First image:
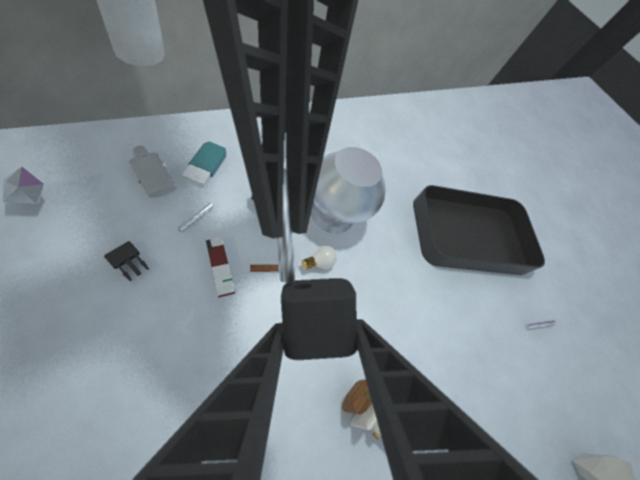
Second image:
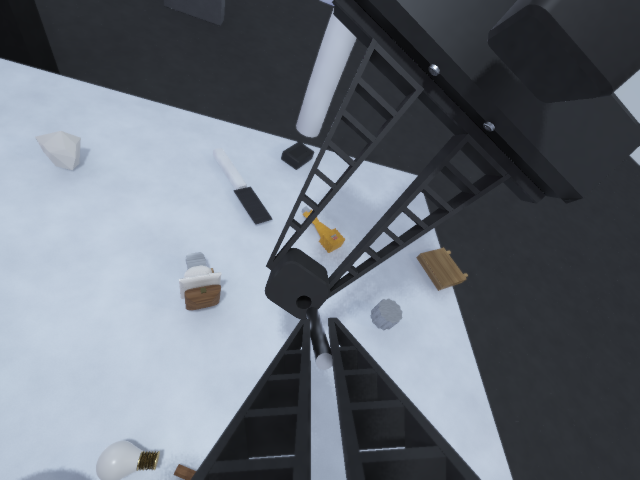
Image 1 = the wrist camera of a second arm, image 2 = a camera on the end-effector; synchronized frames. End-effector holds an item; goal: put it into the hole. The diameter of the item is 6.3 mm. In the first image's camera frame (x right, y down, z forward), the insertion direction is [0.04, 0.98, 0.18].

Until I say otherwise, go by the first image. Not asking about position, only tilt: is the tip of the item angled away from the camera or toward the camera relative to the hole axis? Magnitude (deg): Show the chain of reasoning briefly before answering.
If it were straight, the item would be seen about 73° from end-on
It's seen about 65° from end-on
Its back end leans 73 - 65 = 8° toward the camera, so its tip points away from the camera
=> Away, 8°

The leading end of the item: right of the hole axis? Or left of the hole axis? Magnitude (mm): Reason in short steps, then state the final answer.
Tip at (287, 279), hole at (302, 285)
Gap along the axis ≈ 2.9 mm
Pushed straight in, it lands at (288, 286)
Its miss has a component of 14.5 px left
Scale that way ≈ 2.53 px/mm
Offset = 14.5 / 2.53 = 5.7 mm
=> Left, 5.7 mm
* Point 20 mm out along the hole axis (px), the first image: (299, 236)
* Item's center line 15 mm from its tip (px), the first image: (284, 243)
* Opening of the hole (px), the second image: (303, 302)
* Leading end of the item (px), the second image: (312, 313)
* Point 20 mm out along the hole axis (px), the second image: (303, 324)
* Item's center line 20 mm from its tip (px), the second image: (317, 332)
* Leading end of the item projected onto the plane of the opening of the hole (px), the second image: (312, 310)

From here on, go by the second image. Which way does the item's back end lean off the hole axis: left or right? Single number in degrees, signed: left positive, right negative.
-5

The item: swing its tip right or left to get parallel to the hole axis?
Right

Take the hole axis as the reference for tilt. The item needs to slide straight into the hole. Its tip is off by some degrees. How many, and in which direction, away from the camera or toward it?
6 degrees, away from the camera.

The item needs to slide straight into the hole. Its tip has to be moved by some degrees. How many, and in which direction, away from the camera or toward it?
6 degrees, toward the camera.
